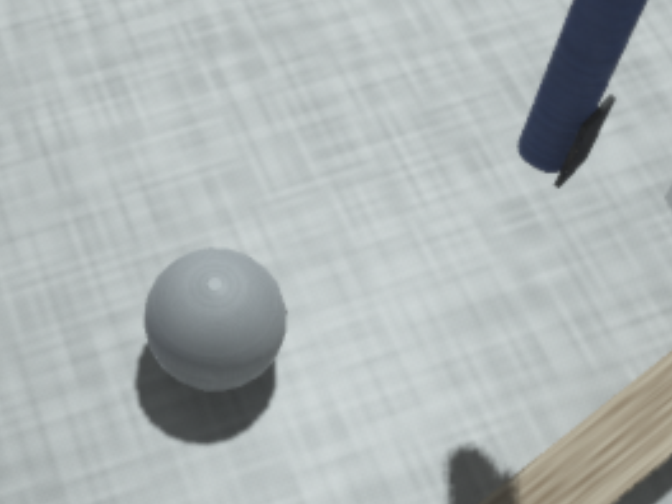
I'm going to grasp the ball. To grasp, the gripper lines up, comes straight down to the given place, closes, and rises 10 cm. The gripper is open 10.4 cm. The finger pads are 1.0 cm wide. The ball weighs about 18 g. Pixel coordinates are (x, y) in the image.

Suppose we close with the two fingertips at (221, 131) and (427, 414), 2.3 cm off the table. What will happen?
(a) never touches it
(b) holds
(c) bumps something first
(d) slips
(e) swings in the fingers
a
